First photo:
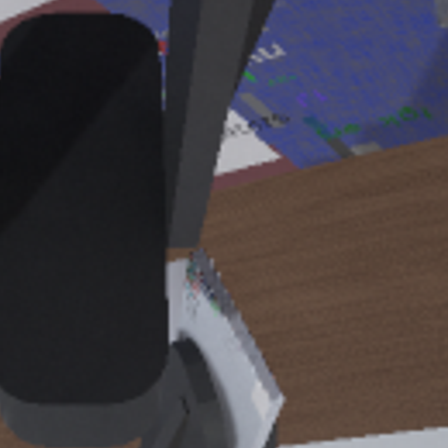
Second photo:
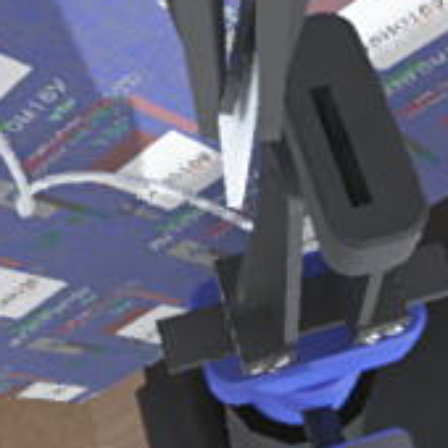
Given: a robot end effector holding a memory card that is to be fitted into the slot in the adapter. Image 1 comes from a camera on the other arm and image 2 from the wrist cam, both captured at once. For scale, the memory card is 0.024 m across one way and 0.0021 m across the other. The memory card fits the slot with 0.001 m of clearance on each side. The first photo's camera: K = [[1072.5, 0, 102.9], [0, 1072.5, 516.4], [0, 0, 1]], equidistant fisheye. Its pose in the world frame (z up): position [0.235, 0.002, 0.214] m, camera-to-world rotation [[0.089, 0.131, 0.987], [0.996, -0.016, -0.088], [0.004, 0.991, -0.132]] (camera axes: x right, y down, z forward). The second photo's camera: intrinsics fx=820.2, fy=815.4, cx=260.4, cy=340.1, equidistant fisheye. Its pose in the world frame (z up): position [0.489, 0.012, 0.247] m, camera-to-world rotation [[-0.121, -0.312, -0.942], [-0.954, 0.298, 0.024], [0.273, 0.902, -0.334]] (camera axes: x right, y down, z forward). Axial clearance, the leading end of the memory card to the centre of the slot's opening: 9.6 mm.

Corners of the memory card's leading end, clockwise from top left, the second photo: [249, 84], [261, 85], [241, 208], [228, 207]
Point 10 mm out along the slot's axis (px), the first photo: [100, 321]
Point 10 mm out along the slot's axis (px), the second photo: [344, 117]
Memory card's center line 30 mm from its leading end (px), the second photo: [240, 48]

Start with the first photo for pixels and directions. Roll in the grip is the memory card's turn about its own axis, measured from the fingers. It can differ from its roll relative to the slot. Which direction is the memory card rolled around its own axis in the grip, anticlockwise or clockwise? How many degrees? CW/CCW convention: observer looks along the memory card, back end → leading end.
Clockwise, 8.1 degrees
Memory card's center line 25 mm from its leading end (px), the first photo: [218, 391]
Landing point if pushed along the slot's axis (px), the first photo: [245, 291]
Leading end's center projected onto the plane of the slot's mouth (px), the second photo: [246, 168]
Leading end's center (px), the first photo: [236, 322]
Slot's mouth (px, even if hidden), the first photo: [100, 288]
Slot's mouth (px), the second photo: [340, 143]

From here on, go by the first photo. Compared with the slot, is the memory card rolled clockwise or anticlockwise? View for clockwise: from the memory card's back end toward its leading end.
Clockwise

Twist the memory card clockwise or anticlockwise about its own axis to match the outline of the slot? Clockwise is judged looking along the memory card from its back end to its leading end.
Anticlockwise
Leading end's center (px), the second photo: [245, 144]

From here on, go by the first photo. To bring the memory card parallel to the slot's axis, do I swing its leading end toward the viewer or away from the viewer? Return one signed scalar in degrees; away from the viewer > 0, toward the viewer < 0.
-1.1

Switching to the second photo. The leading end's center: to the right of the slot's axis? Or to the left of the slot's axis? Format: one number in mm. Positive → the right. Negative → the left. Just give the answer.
-17

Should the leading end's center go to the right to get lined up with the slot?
Yes
